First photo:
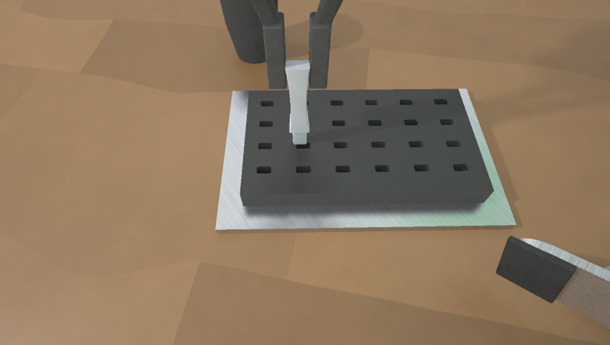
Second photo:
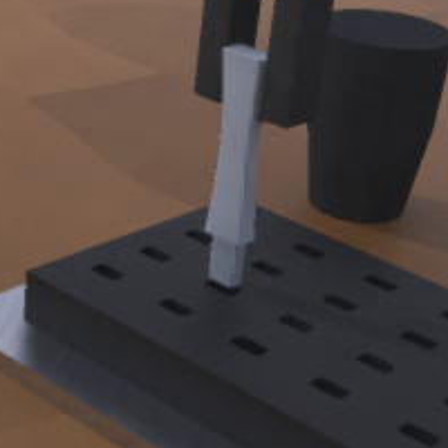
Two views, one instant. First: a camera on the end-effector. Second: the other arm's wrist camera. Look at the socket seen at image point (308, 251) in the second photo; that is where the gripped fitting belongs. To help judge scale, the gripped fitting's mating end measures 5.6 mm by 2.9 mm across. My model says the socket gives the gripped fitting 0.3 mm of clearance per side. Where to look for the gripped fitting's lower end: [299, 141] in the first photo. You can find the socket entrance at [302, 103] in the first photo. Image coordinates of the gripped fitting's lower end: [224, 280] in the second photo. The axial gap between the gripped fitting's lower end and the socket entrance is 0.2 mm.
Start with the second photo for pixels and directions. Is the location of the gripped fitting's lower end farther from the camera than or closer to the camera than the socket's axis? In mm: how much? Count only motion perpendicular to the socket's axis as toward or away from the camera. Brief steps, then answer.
The second photo: lower end at [224, 280], socket at [308, 251]
The first photo: lower end at [299, 141], socket at [302, 103]
Let g be the gap along the axis, d the offset away from the second photo's camera, and s the offset to the right in the second photo
s ≈ -14.3 mm
In the second photo it looks -7.5 mm out along the axis: 0.91 g + 0.42 d + 0.01 s = -7.5
In the first photo it looks -1.0 mm across the axis (right is positive): -0.59 d + 0.81 s = -1.0
Solving: g = 0.2 mm, d = -17.9 mm
So: 17.9 mm closer
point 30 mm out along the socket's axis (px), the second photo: [332, 100]
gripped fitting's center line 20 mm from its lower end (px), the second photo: [236, 176]
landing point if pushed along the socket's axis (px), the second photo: [224, 281]
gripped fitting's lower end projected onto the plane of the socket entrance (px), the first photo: [299, 141]

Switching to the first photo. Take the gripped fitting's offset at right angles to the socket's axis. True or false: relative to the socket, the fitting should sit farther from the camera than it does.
True

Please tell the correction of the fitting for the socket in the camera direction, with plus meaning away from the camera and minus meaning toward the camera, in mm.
+22.9 mm
